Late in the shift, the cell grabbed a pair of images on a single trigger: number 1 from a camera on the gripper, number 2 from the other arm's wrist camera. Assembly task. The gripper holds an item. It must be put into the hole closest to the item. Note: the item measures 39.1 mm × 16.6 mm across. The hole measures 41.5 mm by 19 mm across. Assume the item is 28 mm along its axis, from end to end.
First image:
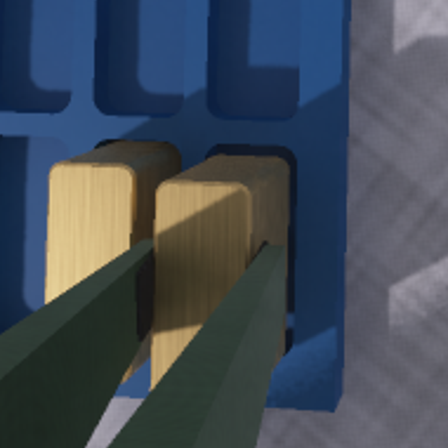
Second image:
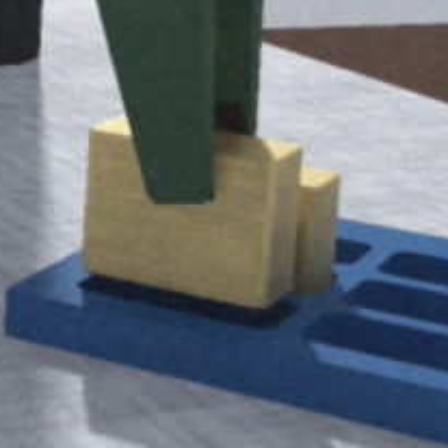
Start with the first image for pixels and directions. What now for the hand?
It's lined up and straight, so slide it straight in.
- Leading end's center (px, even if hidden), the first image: (246,256)
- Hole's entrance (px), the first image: (248,250)
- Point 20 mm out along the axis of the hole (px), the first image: (217,278)
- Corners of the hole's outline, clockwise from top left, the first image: (204,142), (297,146), (293,359), (199,353)
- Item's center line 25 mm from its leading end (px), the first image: (205,294)
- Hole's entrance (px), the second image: (187,295)
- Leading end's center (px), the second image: (185,280)
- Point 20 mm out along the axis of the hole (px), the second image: (194,195)
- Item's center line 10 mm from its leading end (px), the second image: (188,230)
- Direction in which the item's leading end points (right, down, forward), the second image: [-0.06, 0.98, 0.17]
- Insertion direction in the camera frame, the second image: [-0.06, 0.98, 0.17]
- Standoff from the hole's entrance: 3.1 mm
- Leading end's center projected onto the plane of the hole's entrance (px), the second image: (184,295)
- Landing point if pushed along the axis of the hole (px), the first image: (250,252)
